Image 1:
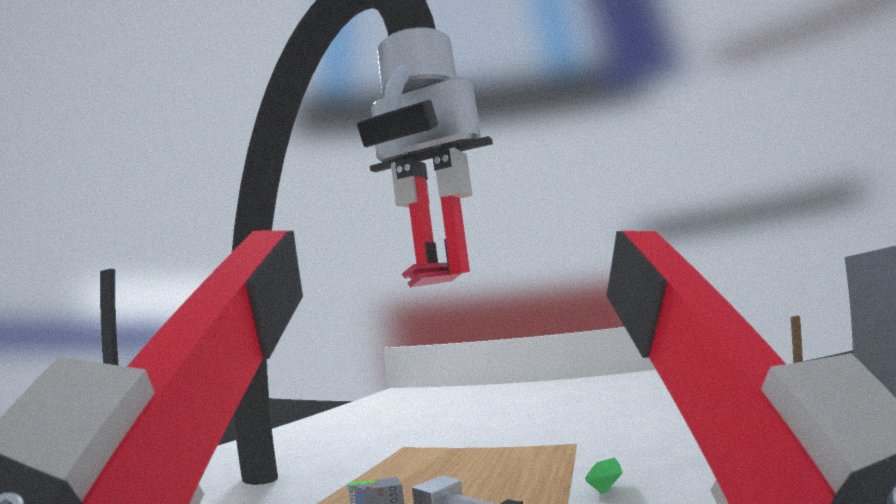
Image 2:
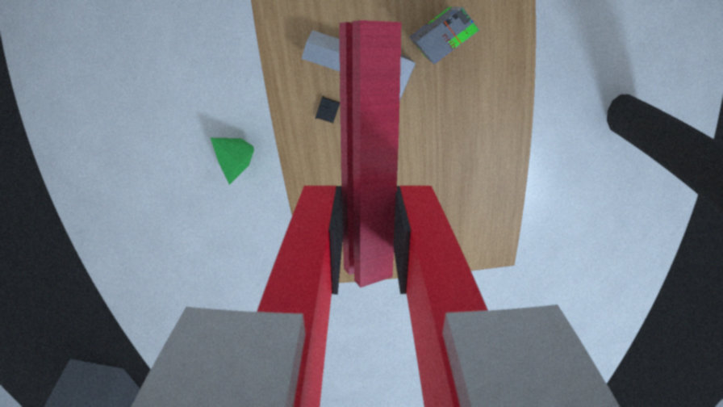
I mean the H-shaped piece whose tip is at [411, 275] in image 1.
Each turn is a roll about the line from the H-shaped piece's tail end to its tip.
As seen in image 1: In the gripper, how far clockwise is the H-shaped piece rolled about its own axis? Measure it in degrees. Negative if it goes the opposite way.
-28
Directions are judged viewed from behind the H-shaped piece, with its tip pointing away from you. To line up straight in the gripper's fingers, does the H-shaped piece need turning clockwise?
no
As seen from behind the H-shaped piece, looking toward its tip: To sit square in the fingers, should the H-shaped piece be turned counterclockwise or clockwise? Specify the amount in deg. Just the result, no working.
28° counterclockwise
